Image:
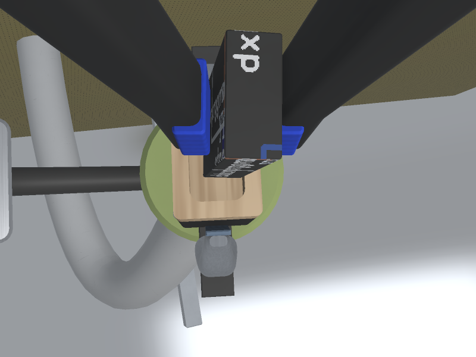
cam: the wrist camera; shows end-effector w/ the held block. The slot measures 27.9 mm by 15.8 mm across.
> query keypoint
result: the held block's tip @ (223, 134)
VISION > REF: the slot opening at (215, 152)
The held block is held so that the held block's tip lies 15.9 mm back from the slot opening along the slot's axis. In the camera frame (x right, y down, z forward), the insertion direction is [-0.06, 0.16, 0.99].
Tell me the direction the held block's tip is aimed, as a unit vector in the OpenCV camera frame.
[-0.15, 0.07, 0.99]

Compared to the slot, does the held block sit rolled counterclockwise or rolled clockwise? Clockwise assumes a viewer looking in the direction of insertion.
clockwise

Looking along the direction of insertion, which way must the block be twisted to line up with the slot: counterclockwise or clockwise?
counterclockwise

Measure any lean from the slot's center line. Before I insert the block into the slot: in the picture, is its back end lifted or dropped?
Dropped

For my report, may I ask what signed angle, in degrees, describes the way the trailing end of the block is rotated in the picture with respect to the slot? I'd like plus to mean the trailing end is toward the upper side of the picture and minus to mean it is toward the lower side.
-5°

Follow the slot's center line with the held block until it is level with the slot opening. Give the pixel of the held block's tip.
(221, 148)

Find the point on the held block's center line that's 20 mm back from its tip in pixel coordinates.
(234, 119)

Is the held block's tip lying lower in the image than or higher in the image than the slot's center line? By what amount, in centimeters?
0.13 cm higher

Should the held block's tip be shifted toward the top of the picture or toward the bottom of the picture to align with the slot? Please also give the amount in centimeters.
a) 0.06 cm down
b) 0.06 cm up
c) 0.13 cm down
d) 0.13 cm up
c

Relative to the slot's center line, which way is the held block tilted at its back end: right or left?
right

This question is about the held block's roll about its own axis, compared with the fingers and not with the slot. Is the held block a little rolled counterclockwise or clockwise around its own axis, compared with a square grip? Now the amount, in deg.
1° clockwise
